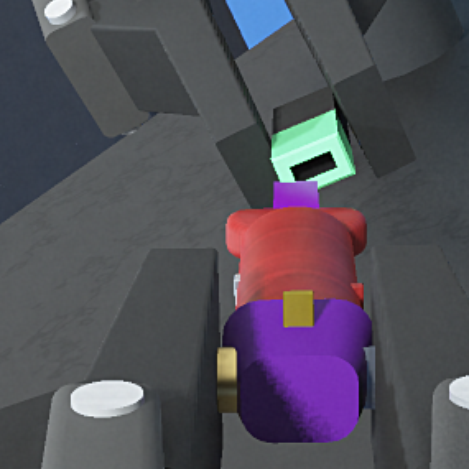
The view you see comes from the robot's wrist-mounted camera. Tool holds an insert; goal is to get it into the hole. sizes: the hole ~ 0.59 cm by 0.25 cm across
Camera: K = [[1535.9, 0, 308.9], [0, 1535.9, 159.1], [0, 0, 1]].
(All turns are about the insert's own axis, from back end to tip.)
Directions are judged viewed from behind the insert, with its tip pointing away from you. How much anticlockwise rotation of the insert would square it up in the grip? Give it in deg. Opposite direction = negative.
0
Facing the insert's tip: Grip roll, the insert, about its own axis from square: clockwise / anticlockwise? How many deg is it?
0°
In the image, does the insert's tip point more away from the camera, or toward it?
away
